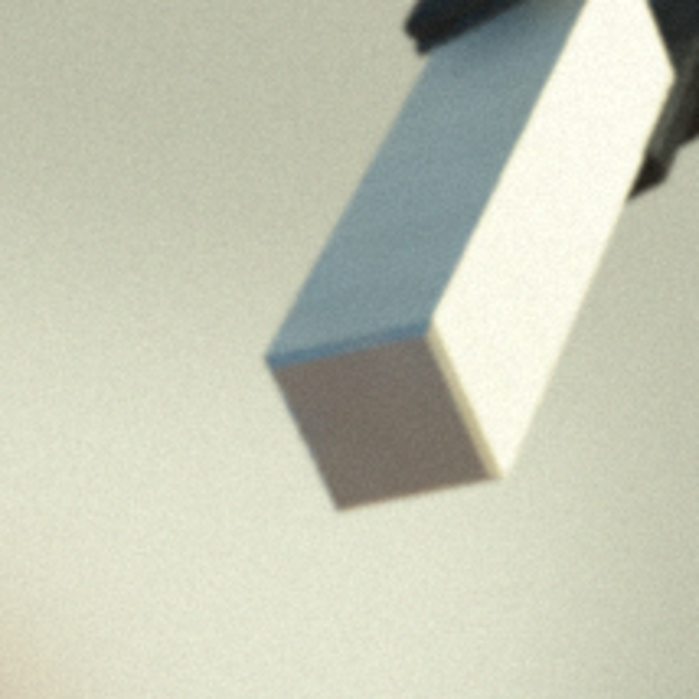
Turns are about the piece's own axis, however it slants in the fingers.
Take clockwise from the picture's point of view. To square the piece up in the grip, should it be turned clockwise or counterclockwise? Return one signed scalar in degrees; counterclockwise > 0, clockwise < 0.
+13.9

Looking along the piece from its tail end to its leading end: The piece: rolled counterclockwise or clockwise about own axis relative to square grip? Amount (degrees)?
13.9 degrees counterclockwise

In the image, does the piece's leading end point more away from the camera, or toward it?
Toward

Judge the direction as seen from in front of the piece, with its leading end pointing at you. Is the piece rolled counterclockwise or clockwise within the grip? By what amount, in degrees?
13.9 degrees clockwise

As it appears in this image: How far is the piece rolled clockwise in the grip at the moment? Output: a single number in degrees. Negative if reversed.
+13.9
